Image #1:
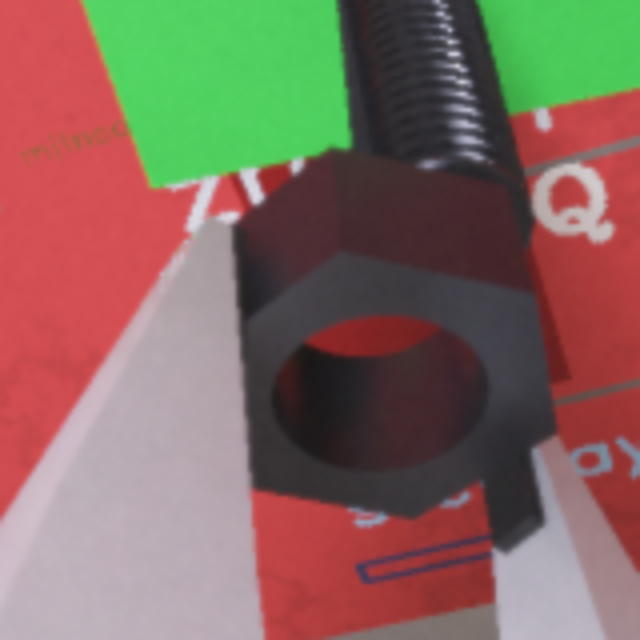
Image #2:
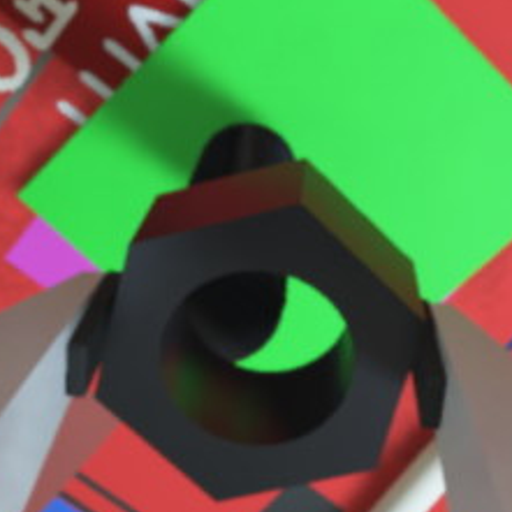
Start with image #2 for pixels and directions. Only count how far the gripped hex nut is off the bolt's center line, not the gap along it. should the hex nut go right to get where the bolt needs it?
no

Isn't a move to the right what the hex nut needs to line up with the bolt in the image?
No

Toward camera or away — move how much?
6.7 mm away from the camera.

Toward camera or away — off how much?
6.7 mm toward the camera.
